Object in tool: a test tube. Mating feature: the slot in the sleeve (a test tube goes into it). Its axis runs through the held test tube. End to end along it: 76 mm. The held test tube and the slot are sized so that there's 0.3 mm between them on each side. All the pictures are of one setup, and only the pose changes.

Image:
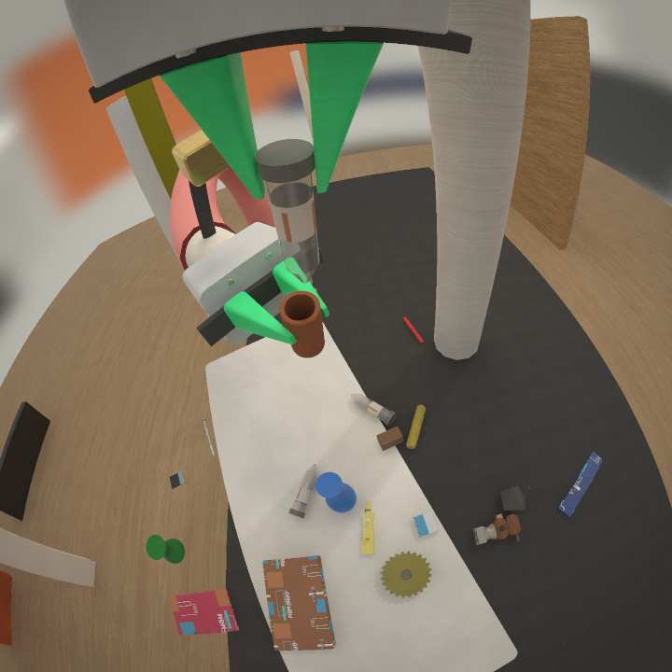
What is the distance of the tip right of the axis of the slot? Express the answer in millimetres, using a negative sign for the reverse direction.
6

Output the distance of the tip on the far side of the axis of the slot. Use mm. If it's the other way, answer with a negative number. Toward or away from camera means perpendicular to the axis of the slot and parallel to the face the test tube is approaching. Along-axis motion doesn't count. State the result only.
4
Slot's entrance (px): (299, 307)
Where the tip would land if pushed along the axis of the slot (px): (308, 299)

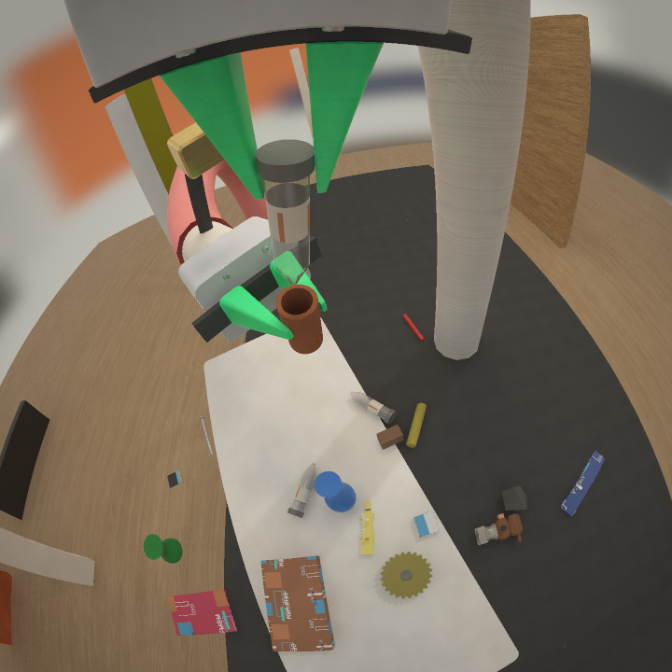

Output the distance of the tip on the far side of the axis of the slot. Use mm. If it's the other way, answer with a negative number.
5
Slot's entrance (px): (296, 300)
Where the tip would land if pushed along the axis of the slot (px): (296, 293)

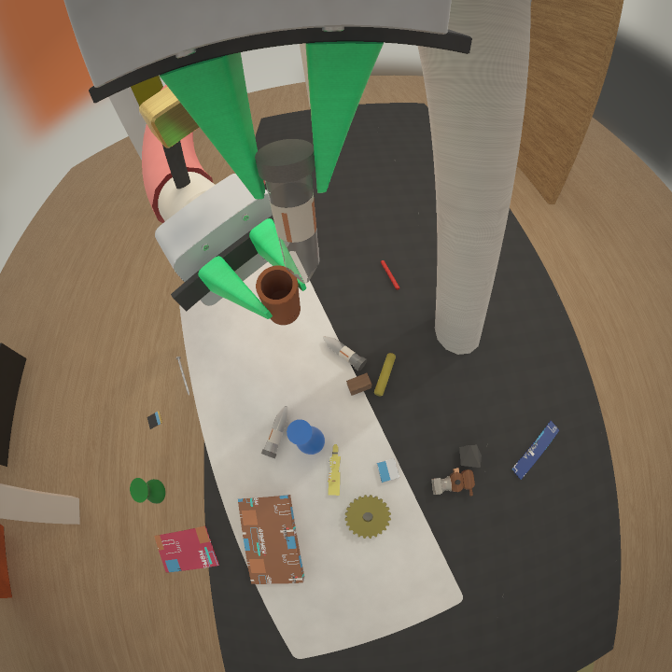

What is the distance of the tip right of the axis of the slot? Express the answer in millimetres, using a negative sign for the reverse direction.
16

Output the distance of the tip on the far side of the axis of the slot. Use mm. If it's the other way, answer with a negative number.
-3
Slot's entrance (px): (276, 284)
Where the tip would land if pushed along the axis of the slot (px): (305, 285)
